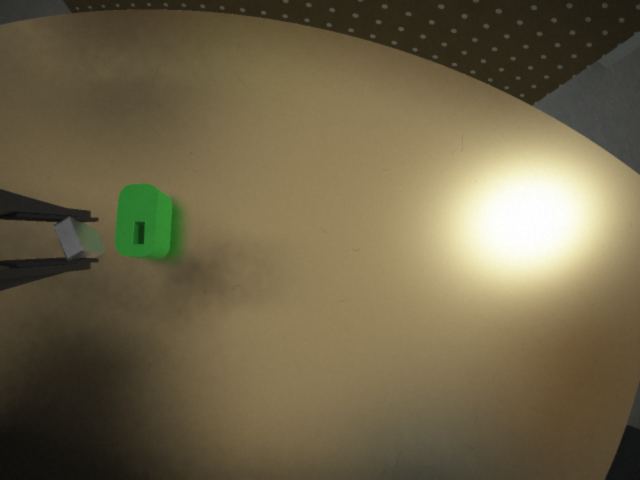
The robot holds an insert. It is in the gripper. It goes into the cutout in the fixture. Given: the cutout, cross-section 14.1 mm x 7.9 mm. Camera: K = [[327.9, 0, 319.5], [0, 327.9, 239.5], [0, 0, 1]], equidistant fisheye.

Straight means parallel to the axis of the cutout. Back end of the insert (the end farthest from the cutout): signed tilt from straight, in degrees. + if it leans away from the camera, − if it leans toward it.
-24°
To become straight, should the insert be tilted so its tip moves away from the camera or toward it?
It should be tilted so its tip moves toward the camera.
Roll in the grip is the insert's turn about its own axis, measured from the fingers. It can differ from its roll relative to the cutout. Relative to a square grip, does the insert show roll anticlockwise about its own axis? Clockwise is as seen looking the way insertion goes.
yes
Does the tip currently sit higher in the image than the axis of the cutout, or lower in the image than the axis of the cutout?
lower
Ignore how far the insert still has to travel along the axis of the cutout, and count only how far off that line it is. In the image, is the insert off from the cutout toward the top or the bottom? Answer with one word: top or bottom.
bottom
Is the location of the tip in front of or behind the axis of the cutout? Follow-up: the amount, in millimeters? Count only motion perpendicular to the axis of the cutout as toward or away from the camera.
behind, 7 mm
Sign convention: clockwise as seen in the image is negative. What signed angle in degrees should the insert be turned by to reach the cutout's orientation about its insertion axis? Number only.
-28
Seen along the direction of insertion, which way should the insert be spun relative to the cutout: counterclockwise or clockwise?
It should be spun clockwise.
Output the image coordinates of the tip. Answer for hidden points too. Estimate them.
(95, 243)
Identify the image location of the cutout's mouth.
(138, 232)
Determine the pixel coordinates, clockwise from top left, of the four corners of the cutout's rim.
(134, 222), (144, 222), (143, 243), (132, 243)
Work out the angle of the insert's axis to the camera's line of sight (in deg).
9 degrees
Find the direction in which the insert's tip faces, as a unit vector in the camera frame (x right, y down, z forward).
[-0.50, 0.04, 0.87]
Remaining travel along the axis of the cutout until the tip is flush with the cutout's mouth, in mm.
38 mm
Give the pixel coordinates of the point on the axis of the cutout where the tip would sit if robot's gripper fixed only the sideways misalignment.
(110, 224)
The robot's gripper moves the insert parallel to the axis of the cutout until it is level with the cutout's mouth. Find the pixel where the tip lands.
(125, 248)
